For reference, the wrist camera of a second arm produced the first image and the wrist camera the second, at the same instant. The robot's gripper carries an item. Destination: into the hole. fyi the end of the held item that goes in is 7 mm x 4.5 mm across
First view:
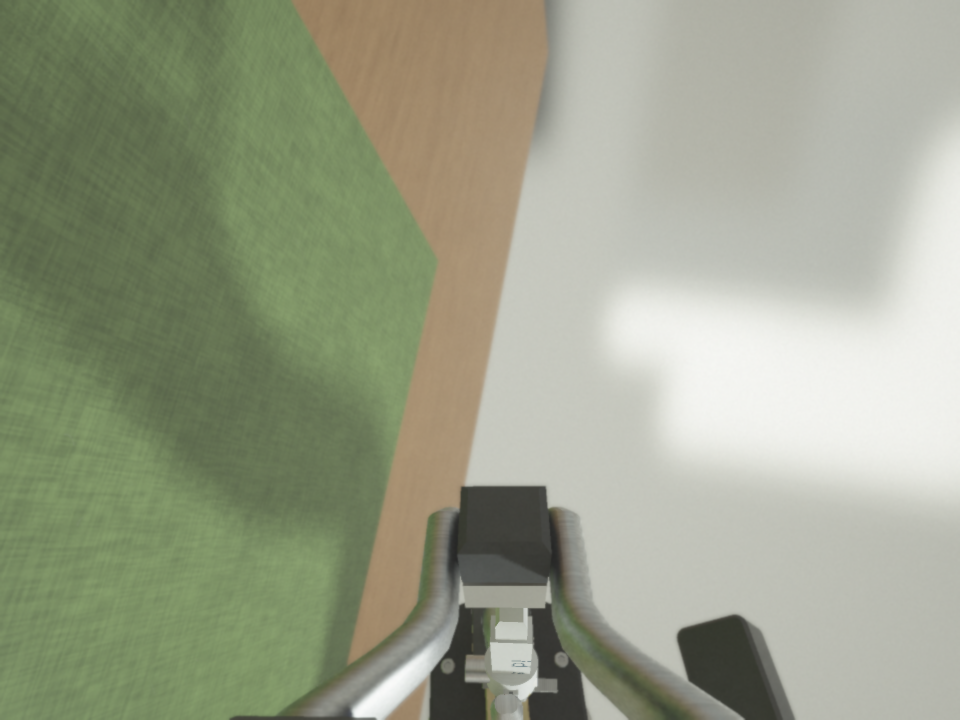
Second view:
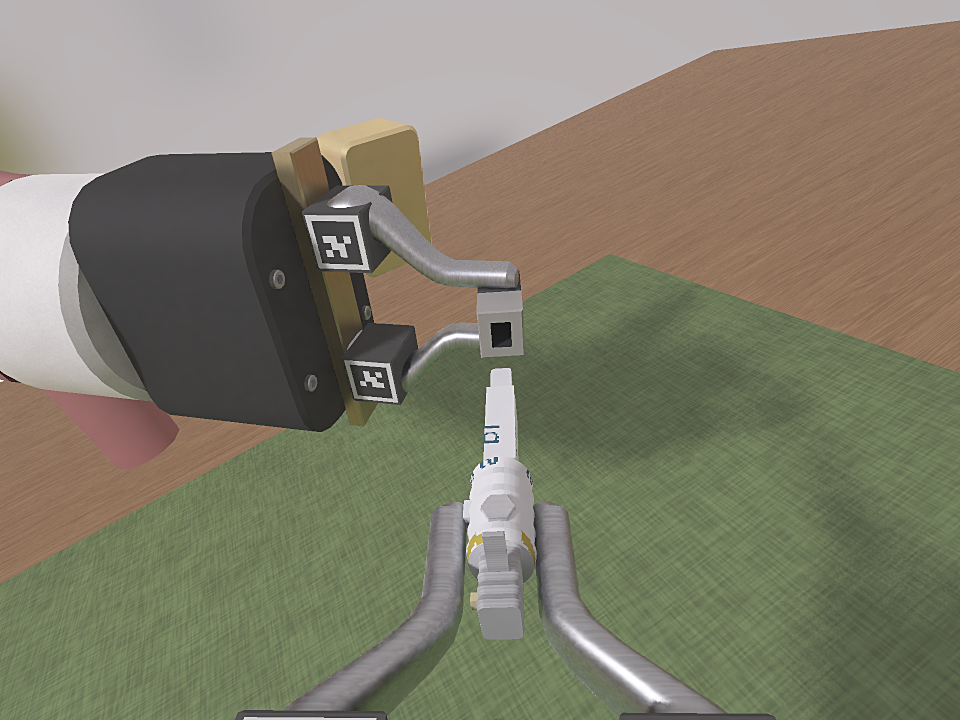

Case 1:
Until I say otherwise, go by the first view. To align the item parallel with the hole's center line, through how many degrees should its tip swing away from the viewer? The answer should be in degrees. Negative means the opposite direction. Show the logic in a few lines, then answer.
Tip at (511, 613)
50 mm back along its center line: (510, 680)
If it were straight, that would be at (510, 677)
The difference has a component of 3.6 px toward the viewer
At about 4.01 px/mm, that's 3.6 / 4.01 = 0.9 mm
Its back end leans asin(0.9 / 50) = 1° that way, so its tip points away from the viewer
Final answer: -1
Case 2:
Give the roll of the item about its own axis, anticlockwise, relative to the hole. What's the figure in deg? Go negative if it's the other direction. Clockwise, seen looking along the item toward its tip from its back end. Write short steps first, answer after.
Across its tip, its midline runs from (499, 613) to (523, 614)
Matched to the hole, that would run from (499, 613) to (523, 613)
So it's rolled about 2° anticlockwise
Final answer: 2
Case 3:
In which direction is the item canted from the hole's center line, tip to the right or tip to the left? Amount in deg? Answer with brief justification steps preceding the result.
Tip at (511, 613)
50 mm back along its center line: (510, 680)
If it were straight, that would be at (510, 677)
The difference has a component of 0.1 px to the right
At about 3.59 px/mm, that's 0.1 / 3.59 = 0.0 mm
Its back end leans asin(0.0 / 50) = 0° that way
Final answer: 0°
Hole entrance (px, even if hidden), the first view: (504, 575)
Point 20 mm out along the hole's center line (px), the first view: (505, 613)
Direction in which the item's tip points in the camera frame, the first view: [-0.04, -0.70, -0.71]
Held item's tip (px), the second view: (502, 377)
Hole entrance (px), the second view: (501, 335)
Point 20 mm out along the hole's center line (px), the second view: (502, 381)
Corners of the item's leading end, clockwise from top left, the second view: (493, 368), (508, 367), (510, 385), (496, 386)
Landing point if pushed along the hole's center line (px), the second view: (501, 330)
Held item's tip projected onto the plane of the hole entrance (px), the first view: (511, 575)
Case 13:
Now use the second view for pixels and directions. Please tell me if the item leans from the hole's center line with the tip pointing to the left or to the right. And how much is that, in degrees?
1° right
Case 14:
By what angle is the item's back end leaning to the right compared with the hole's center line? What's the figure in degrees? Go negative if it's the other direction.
-1
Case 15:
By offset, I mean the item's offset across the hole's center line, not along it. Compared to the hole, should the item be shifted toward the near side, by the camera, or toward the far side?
Toward the far side, 1.4 mm.
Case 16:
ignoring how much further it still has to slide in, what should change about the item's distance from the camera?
make it farther
